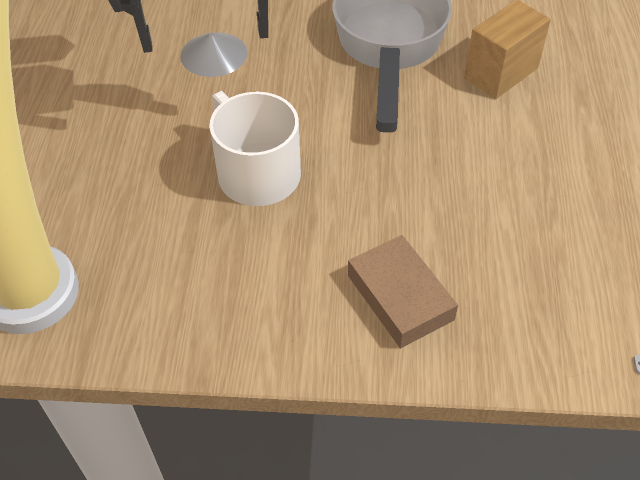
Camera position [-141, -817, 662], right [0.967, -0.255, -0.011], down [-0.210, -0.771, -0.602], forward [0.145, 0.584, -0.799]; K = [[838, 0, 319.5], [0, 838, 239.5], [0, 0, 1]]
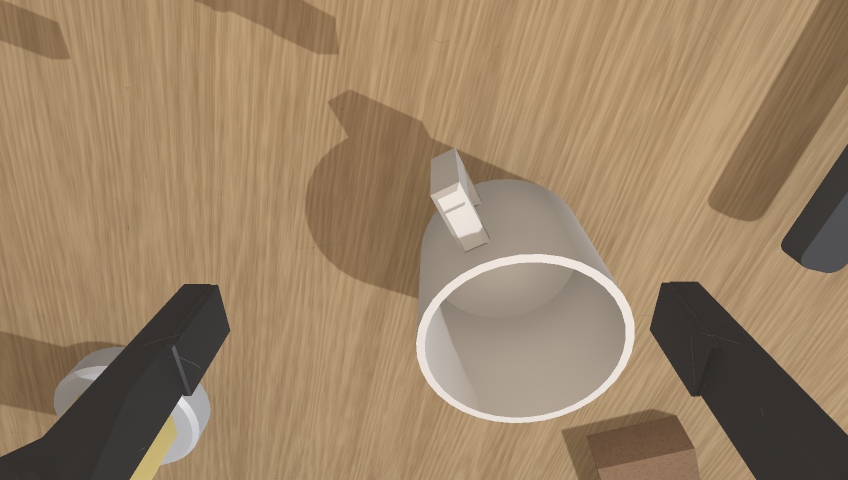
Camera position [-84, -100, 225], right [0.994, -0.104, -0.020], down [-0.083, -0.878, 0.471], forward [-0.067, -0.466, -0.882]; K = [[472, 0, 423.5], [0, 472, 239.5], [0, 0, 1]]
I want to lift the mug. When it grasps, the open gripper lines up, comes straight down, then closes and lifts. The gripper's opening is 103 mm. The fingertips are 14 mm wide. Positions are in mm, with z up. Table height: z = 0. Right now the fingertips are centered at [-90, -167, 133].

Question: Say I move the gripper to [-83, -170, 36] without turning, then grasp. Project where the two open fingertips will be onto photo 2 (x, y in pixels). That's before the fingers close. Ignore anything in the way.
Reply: [331, 178] and [575, 175]

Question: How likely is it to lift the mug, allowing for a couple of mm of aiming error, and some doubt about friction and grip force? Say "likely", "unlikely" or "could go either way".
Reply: likely
